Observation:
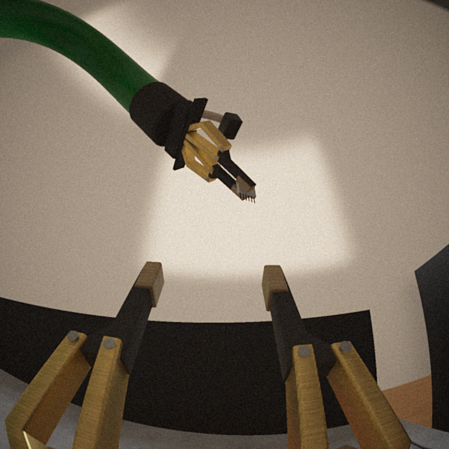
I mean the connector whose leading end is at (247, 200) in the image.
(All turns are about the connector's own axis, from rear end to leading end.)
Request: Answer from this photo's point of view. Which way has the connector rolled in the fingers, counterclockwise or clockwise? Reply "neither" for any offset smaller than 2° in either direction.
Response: Clockwise
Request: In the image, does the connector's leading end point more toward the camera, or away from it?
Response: Toward
